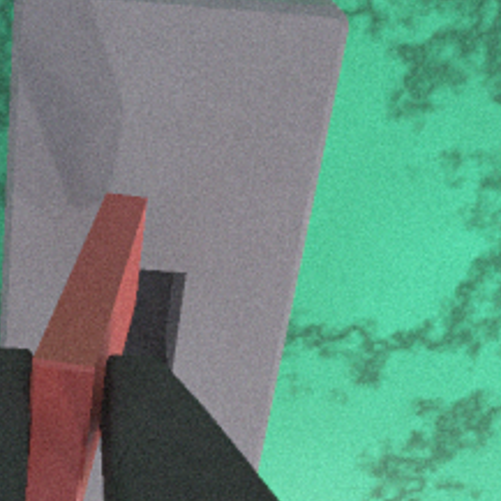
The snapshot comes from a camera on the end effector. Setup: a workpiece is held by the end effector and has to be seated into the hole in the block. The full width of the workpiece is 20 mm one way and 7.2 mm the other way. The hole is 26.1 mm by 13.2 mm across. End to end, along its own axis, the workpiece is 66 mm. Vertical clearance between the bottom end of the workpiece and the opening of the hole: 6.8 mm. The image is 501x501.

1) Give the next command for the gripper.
Swing the workpiece's back end 7.0 degrees right and 5.5 degrees away from the camera, pivoting on its tip. Move the workpiece 3.4 mm right and 20.9 mm away from the camera. Then push it straight in.

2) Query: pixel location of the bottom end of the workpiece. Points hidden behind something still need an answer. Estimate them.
(121,248)

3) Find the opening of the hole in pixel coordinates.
(143,330)

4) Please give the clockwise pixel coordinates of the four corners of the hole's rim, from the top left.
(116,267), (186,272), (169,389), (103,384)

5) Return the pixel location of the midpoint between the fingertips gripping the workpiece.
(67,387)

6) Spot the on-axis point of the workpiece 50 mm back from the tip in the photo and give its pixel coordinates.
(77,377)

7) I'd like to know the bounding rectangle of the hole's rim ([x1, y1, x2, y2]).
[103, 267, 186, 389]

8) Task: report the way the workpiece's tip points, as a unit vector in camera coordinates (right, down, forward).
[0.16, -0.40, 0.90]

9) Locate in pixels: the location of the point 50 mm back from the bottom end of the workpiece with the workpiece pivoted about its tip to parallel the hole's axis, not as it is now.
(125,407)

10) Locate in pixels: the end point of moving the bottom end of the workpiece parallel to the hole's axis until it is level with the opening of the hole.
(121,232)

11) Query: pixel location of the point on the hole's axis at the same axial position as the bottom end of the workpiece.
(144,348)

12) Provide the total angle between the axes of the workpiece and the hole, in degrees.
8.9 degrees
